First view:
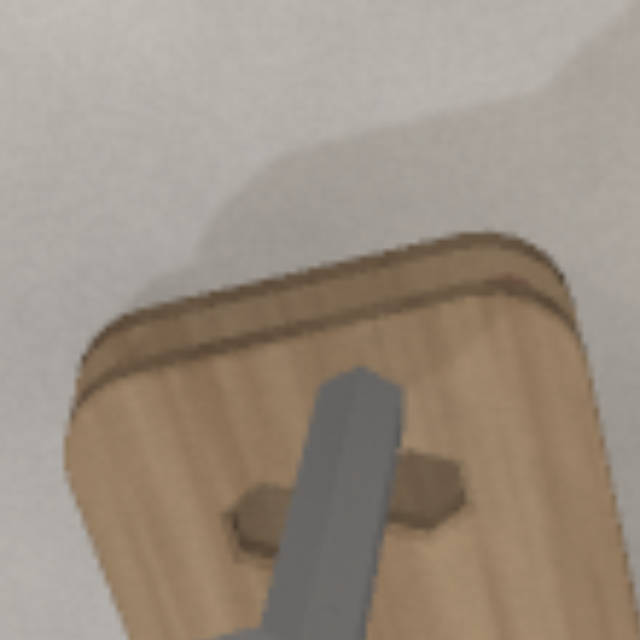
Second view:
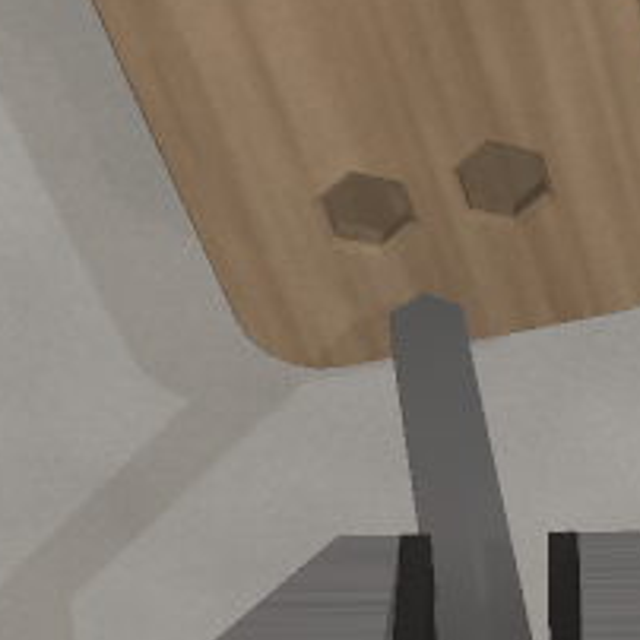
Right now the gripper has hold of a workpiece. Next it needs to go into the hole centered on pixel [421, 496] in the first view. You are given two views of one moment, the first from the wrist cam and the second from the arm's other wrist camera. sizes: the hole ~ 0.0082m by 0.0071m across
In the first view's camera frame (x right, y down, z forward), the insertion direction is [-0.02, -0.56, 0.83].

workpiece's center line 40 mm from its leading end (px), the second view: (480, 625)

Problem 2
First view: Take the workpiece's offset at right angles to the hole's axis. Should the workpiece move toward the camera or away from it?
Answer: away
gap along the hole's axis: 3 mm

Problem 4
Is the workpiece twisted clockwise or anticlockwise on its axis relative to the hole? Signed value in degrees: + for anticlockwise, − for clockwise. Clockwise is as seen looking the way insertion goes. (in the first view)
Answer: -13.2
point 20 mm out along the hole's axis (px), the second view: (347, 362)

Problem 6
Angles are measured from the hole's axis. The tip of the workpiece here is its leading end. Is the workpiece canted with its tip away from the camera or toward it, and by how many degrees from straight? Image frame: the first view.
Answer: Tip toward the camera, 5.2°
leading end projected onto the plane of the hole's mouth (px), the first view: (361, 386)
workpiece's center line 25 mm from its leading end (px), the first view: (317, 611)

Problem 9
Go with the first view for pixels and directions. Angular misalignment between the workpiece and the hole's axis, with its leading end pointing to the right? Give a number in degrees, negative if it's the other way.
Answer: +8.8

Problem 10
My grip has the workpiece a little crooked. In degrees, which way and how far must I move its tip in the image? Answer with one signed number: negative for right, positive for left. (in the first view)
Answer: 8.8°
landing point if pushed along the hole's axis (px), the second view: (427, 306)
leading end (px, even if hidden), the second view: (426, 324)
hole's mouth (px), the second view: (366, 215)
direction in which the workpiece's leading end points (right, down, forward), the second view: [-0.16, -0.59, 0.79]
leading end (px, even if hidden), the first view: (362, 402)
